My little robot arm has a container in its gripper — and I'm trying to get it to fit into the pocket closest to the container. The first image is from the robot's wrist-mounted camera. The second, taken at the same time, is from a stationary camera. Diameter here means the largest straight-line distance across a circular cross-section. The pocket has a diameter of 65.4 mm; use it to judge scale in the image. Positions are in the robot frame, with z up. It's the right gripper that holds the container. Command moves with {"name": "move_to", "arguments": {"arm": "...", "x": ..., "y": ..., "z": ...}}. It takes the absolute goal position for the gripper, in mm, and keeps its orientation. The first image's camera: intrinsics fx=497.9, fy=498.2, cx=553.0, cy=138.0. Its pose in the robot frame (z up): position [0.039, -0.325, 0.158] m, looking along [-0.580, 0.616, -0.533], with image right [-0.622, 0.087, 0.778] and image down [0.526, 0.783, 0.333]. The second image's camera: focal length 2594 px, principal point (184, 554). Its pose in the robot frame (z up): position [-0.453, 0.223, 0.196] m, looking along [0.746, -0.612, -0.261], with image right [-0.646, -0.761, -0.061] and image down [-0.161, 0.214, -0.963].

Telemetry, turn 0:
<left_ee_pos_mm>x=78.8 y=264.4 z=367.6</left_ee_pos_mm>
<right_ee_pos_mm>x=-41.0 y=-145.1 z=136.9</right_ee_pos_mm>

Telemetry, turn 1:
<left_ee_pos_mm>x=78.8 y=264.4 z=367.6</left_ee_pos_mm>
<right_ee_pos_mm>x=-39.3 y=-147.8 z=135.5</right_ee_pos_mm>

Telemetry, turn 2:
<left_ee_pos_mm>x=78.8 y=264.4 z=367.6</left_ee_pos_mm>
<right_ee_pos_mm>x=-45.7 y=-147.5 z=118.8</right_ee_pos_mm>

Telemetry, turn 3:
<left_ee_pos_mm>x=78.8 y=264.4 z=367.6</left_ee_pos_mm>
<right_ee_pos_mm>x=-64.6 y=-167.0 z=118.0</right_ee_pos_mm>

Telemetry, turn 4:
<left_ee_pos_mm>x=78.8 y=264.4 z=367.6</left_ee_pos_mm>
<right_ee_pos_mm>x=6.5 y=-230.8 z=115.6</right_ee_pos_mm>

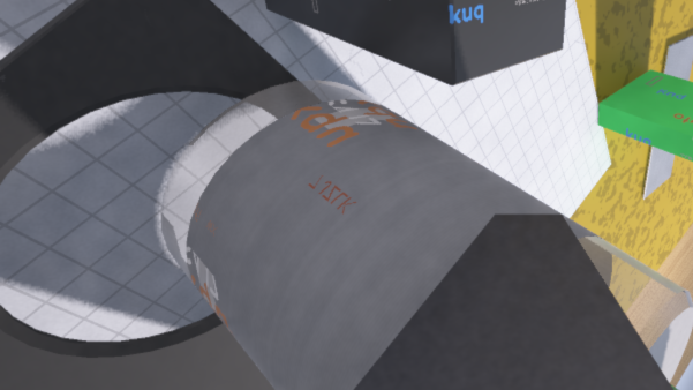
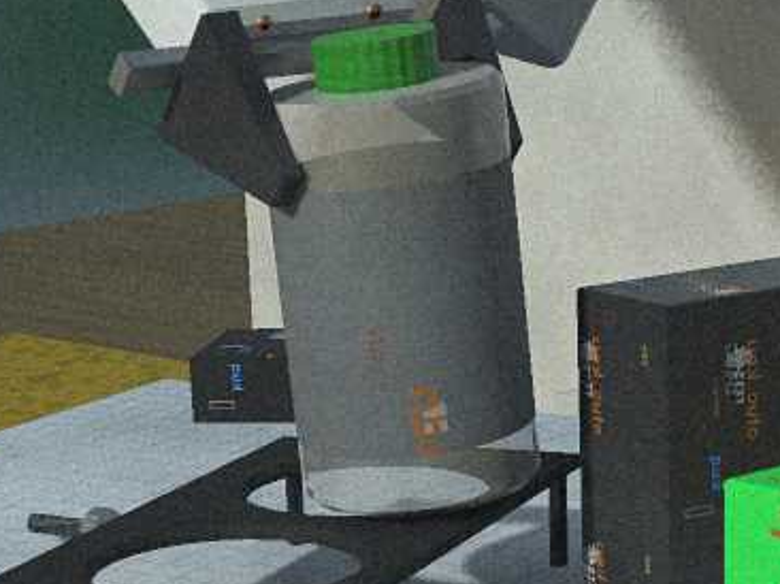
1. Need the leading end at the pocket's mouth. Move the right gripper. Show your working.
Now at x=6.5 y=-230.8 z=115.6
Move by x=24.7 y=-4.1 z=-4.6
x: 6.5 + 24.7 = 31.2
y: -230.8 - 4.1 = -234.9
z: 115.6 - 4.6 = 111.0
Answer: {"name": "move_to", "arguments": {"arm": "right", "x": 31.2, "y": -234.9, "z": 111.0}}

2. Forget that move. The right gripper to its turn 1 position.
{"name": "move_to", "arguments": {"arm": "right", "x": -39.3, "y": -147.8, "z": 135.5}}

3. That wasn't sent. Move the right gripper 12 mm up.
{"name": "move_to", "arguments": {"arm": "right", "x": 6.5, "y": -230.8, "z": 127.6}}
